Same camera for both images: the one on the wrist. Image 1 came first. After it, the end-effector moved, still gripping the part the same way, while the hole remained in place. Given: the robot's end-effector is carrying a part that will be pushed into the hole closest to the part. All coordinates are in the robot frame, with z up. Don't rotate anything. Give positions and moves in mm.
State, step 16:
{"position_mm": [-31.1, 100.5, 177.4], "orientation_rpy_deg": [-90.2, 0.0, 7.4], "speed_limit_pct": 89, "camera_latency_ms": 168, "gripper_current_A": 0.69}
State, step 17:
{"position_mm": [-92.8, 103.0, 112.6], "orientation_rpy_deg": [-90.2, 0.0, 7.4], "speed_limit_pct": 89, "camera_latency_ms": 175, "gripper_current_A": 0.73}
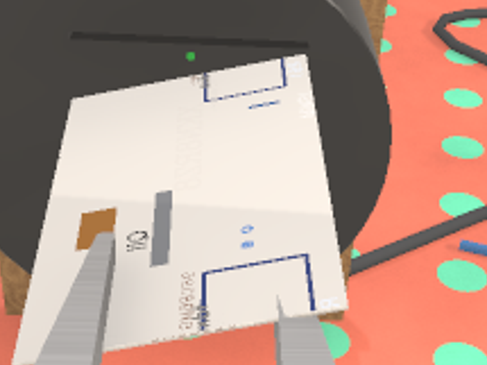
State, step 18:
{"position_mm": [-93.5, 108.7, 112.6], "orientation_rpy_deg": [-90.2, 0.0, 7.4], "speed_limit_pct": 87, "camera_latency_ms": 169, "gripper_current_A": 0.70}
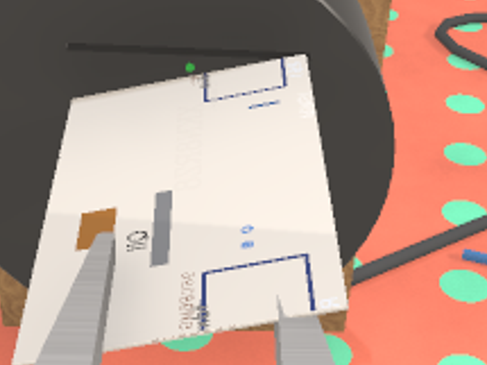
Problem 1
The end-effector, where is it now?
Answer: [-93.5, 108.7, 112.6]

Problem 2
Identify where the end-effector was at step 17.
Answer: [-92.8, 103.0, 112.6]
